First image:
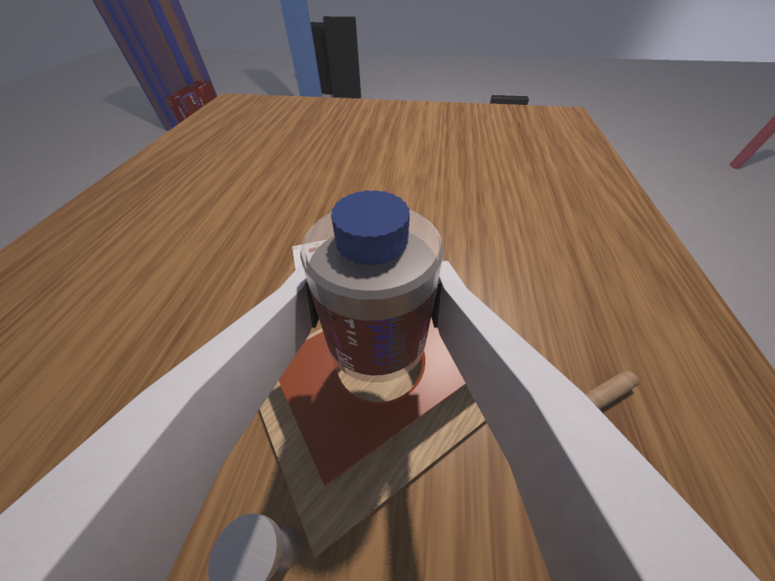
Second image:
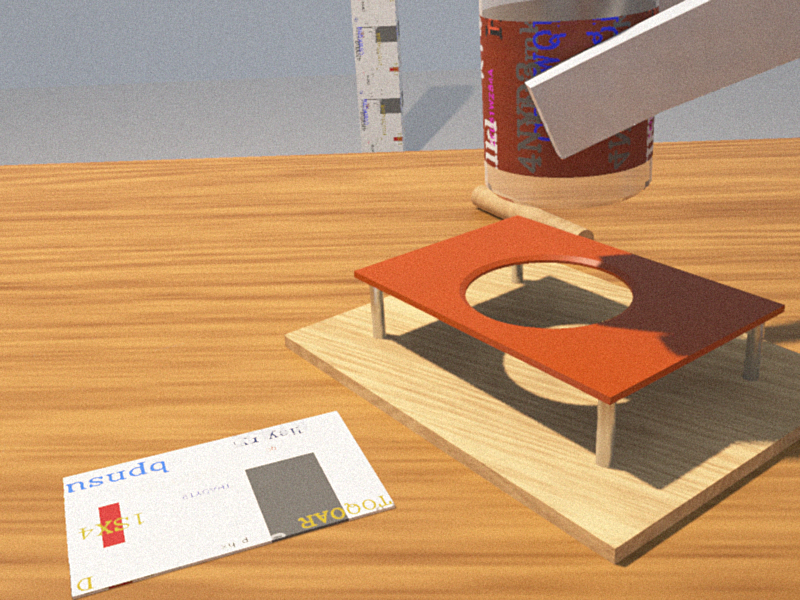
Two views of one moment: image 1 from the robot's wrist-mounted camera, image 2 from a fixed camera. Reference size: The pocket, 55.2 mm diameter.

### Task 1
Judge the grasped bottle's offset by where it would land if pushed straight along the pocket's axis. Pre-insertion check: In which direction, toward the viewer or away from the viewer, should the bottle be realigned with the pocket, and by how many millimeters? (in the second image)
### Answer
Toward the viewer, 1.4 mm
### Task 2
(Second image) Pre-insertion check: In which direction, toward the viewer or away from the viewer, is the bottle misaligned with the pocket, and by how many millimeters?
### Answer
Away from the viewer, 1.4 mm
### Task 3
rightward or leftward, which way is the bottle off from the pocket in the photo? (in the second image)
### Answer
rightward
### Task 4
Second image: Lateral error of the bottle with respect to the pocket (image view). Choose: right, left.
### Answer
Right
